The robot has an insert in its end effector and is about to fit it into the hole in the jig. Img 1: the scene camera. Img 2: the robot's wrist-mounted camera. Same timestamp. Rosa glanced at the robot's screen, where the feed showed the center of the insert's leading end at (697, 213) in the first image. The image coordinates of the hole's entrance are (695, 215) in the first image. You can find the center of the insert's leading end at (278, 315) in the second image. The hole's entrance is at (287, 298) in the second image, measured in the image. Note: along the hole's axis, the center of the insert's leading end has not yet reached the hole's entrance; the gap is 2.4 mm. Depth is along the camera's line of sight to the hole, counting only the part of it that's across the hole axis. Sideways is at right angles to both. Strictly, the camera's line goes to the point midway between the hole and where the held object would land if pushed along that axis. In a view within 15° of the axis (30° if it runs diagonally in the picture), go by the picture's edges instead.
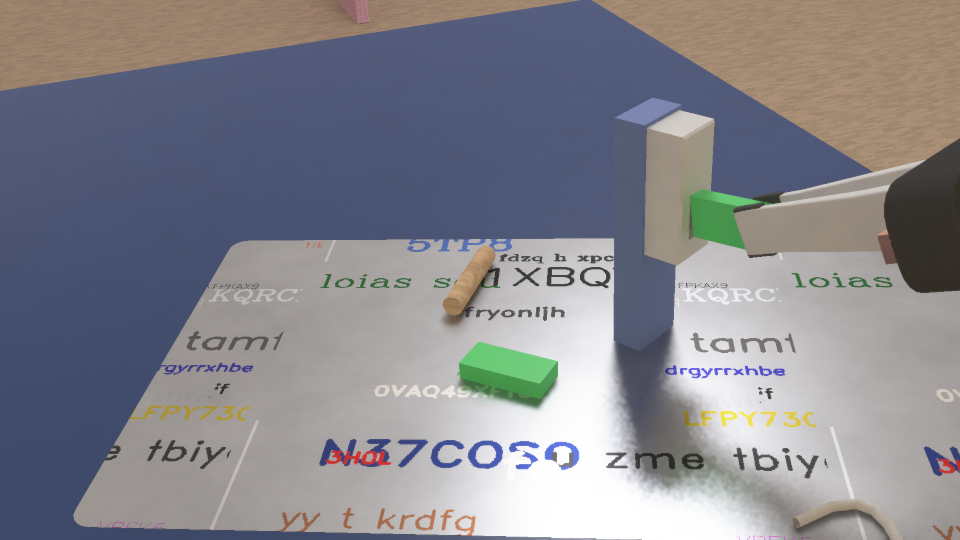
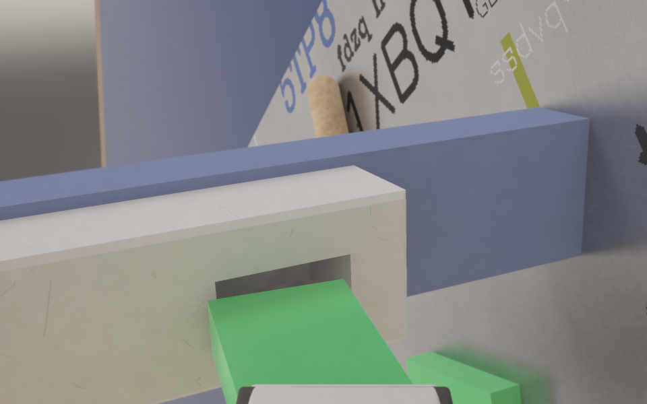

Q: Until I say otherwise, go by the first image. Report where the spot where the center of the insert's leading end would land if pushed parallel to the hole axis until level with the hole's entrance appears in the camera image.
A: (694, 212)

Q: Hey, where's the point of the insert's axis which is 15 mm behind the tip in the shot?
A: (720, 218)

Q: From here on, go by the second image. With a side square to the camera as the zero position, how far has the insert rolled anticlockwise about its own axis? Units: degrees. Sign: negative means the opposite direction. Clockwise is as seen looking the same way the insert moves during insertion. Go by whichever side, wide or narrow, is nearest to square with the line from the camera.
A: -18.9

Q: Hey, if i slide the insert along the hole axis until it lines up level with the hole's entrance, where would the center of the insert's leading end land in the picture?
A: (273, 310)

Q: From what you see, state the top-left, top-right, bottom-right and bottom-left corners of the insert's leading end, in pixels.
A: (207, 300), (343, 278), (343, 329), (211, 352)

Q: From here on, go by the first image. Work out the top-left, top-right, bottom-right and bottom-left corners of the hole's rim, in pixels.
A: (690, 198), (702, 190), (700, 232), (688, 240)

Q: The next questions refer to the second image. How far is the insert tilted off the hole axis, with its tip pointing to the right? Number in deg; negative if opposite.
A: 10.1

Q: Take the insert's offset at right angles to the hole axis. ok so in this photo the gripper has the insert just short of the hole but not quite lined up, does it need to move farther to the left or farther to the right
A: farther to the right

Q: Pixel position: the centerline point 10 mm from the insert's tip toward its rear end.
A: (292, 347)

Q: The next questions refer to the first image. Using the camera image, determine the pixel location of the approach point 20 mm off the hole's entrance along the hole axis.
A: (728, 225)

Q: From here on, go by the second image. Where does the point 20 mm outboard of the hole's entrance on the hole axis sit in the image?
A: (335, 346)

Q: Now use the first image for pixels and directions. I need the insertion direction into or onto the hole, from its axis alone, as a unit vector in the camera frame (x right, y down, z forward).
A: [-0.74, -0.30, 0.60]

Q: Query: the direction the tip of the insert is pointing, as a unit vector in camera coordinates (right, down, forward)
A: [-0.65, -0.22, 0.73]
